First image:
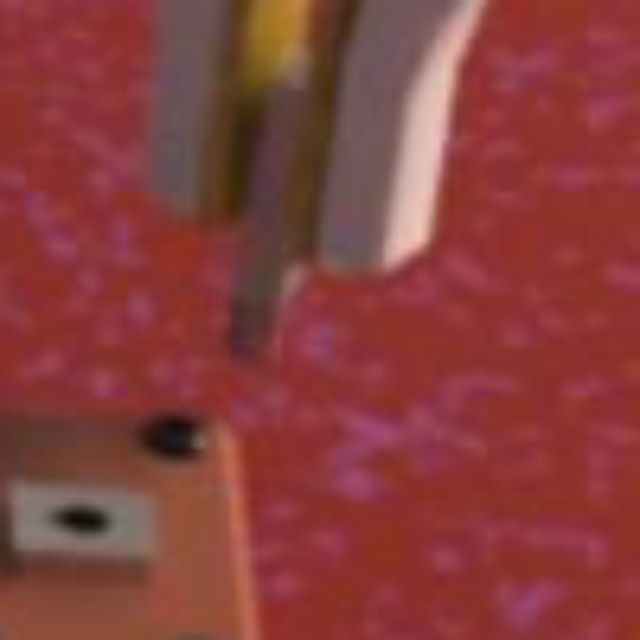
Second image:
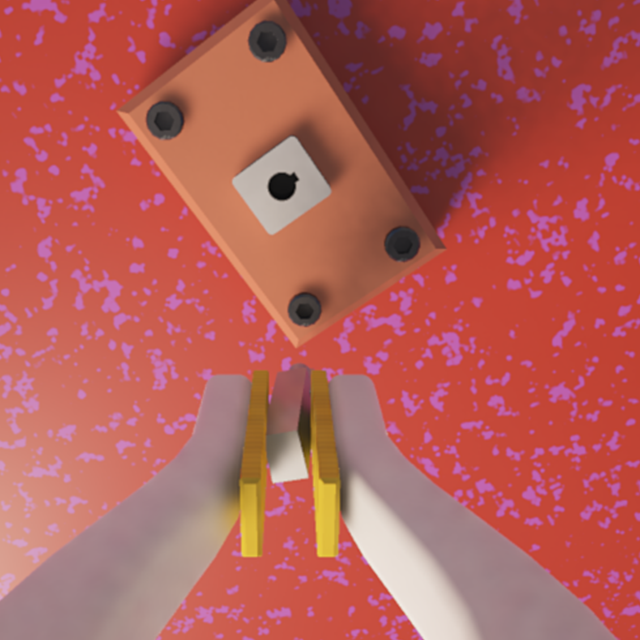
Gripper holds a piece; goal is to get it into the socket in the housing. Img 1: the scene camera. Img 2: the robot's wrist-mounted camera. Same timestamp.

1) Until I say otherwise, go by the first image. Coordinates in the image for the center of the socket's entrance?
(83, 520)
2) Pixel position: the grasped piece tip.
(249, 355)
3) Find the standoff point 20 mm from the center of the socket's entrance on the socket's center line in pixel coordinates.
(111, 307)
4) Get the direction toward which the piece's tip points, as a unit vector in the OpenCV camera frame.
[-0.09, 0.80, 0.59]
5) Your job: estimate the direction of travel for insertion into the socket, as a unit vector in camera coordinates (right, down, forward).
[-0.03, 0.84, 0.55]
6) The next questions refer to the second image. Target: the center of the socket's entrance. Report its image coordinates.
(281, 186)
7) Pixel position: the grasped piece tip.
(299, 372)
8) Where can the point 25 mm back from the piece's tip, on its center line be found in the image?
(286, 446)
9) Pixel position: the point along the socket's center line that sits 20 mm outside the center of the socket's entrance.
(280, 210)
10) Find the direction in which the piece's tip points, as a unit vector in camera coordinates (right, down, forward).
[0.08, -0.34, 0.94]
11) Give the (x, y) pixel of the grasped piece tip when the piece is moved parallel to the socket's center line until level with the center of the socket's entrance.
(299, 367)
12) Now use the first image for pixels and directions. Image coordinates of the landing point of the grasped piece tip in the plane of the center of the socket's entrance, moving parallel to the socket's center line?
(246, 377)
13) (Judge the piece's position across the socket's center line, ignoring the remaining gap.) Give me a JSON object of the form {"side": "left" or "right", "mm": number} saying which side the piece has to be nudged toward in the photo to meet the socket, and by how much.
{"side": "left", "mm": 12}
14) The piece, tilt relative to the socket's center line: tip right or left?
Left
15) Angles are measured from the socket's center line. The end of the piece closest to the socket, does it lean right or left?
It leans left.
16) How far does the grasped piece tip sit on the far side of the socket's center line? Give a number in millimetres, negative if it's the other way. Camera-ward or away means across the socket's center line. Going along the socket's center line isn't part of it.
27
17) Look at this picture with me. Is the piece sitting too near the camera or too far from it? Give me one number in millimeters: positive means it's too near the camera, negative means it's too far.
-27 mm
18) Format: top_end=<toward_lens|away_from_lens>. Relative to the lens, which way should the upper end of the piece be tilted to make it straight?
top_end=away_from_lens
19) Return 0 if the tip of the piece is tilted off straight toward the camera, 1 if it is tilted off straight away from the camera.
1
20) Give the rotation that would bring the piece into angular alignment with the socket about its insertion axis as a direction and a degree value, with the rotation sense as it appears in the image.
anticlockwise 23 deg
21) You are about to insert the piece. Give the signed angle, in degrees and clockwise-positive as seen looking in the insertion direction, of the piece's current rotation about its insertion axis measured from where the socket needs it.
+23°
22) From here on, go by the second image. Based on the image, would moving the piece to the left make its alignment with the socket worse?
No
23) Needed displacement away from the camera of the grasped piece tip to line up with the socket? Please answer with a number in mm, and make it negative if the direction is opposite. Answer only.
-30
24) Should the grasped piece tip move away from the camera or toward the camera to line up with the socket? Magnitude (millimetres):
Toward, 30 mm
